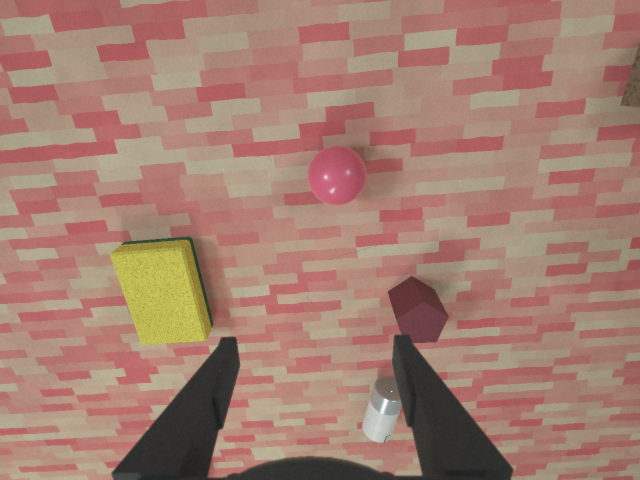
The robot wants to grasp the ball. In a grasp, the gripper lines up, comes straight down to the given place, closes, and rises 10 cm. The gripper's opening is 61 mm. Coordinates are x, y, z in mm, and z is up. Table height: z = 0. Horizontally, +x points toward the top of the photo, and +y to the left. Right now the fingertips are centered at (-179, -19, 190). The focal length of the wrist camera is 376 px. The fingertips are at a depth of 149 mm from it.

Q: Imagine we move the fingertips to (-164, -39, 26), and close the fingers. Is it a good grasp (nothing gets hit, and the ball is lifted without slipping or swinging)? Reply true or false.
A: true

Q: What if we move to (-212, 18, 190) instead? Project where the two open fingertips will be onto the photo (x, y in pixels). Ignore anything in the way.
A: (159, 410) and (299, 409)

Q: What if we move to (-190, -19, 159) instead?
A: (253, 325) and (379, 323)

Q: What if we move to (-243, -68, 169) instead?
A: (352, 421) and (471, 419)

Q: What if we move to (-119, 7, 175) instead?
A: (161, 194) and (327, 191)
